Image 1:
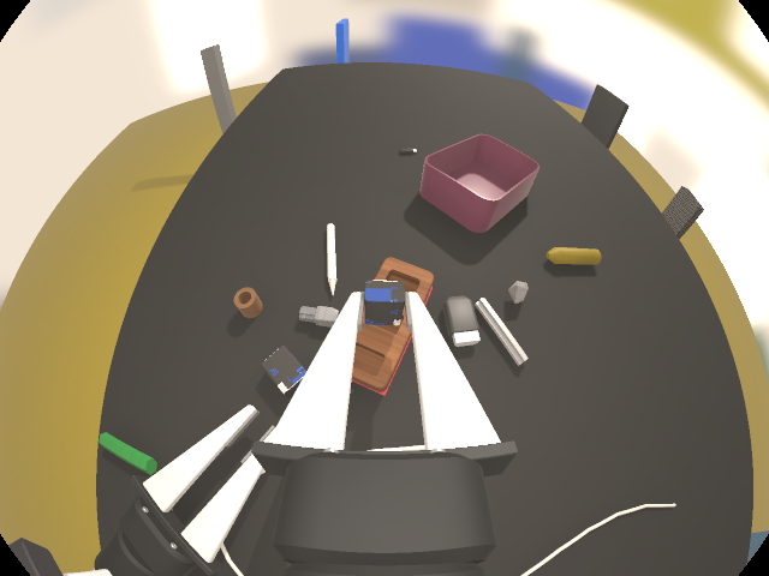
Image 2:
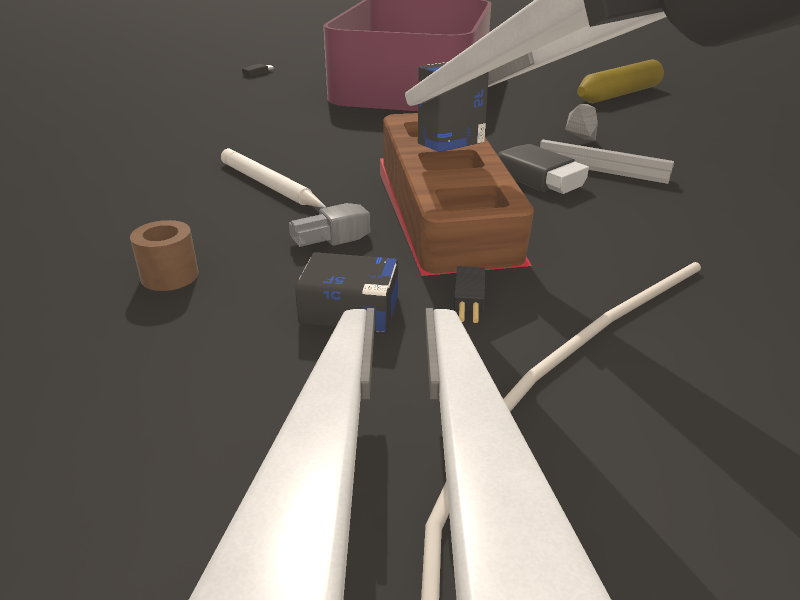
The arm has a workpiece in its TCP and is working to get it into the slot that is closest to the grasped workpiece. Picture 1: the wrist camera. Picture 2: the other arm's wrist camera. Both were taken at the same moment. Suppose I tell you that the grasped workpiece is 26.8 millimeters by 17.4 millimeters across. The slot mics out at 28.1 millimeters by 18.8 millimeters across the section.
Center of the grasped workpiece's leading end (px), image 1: x=382, y=315
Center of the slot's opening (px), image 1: x=384, y=318
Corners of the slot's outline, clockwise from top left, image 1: x=373, y=302, x=405, y=315, x=395, y=336, x=362, y=322
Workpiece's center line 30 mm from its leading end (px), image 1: x=384, y=292
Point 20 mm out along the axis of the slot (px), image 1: x=384, y=308
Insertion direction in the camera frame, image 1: [0.00, 0.47, 0.88]
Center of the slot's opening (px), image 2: x=451, y=159
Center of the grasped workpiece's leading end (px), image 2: x=451, y=142
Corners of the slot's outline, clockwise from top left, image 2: x=416, y=152, x=475, y=149, x=486, y=167, x=425, y=171
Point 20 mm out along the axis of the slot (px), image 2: x=454, y=117
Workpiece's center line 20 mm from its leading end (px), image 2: x=452, y=96
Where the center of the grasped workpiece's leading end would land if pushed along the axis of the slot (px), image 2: x=449, y=160
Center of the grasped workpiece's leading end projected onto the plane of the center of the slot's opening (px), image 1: x=382, y=319
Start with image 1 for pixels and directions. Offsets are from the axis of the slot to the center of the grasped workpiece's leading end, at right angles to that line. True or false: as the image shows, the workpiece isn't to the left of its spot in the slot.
False
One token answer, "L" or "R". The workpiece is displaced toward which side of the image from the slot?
L
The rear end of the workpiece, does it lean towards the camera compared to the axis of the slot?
No
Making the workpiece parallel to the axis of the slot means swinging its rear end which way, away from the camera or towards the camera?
Towards
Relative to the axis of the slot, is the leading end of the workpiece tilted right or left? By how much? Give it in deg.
Left, 3°
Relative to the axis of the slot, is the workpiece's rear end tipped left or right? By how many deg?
Right, 3°
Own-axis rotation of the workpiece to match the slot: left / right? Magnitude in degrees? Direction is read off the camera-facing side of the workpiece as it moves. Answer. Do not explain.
Left, 24°
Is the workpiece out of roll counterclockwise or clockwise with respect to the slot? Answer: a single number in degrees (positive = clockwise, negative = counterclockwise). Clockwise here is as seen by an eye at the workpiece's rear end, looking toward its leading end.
-24
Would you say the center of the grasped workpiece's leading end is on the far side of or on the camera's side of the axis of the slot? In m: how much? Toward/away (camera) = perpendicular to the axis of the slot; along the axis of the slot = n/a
Camera's side, 0.0006 m
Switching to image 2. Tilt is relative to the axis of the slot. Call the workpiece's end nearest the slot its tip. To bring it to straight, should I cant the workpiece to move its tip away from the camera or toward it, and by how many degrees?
Tip away from the camera, 8°
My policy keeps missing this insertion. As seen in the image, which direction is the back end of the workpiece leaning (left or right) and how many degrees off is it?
Left, 2 degrees
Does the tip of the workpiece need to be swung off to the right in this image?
No.
